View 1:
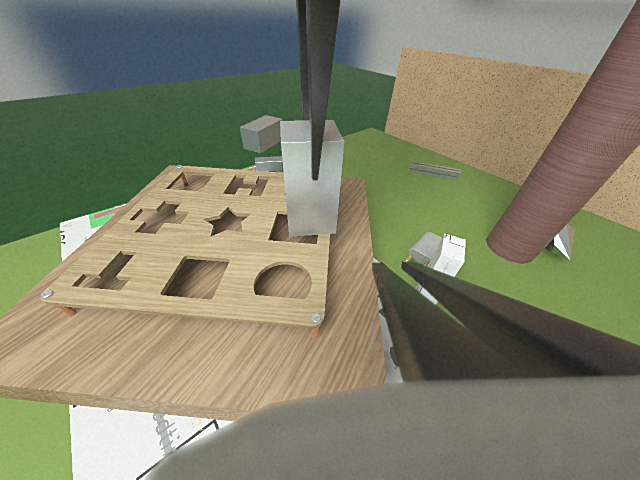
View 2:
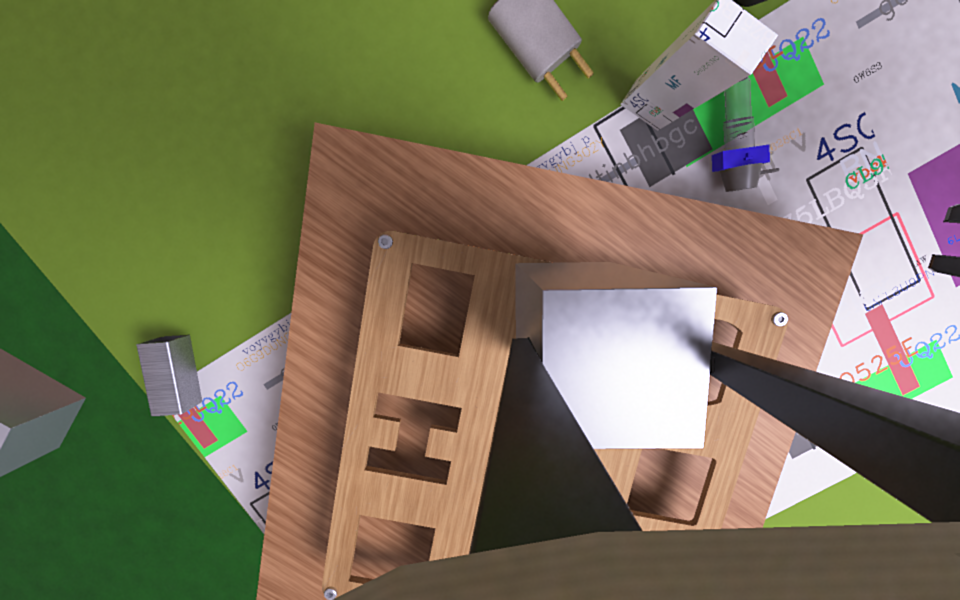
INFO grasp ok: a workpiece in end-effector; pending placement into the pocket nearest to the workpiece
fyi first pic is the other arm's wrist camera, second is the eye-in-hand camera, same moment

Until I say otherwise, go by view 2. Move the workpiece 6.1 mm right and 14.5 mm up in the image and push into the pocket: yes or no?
No. That move goes the wrong way. Turn the workpiece 12.0° clockwise, as seen from its back end. Move the workpiece 6.1 mm right and 14.5 mm down in the image. Then push it straight in.

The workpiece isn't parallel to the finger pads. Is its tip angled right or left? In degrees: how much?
right, 0.7°

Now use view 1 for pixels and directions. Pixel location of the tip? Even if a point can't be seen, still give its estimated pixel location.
(310, 220)

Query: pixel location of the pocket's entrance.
(295, 226)

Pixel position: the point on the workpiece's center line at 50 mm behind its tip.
(310, 174)

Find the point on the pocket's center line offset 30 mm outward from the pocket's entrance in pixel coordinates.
(294, 200)

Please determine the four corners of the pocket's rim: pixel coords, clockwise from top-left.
(277, 210), (320, 213), (316, 244), (267, 240)

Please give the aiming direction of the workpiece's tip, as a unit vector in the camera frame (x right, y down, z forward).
[-0.02, 0.73, 0.69]

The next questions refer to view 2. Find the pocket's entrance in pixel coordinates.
(572, 337)

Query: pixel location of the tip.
(561, 308)

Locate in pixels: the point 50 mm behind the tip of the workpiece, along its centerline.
(589, 335)

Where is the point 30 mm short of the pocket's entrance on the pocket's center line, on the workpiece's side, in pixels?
(589, 355)

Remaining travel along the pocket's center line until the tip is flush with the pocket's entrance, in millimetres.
1.3 mm

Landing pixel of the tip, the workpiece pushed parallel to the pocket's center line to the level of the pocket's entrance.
(560, 307)

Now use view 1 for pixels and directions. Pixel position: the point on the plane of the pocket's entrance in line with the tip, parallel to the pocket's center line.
(310, 221)

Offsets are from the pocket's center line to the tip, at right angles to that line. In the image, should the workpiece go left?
Yes

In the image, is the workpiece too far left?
No
